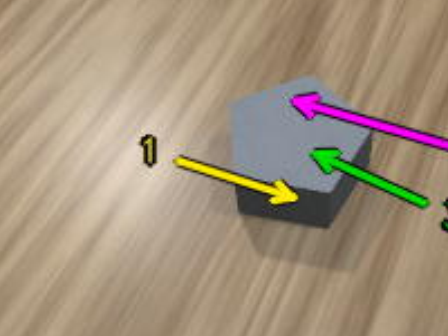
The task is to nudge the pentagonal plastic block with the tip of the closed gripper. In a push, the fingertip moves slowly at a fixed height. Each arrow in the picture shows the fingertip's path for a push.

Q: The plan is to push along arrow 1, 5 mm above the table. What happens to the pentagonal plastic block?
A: It slides, and turns counterclockwise by about 35° (seen from above).
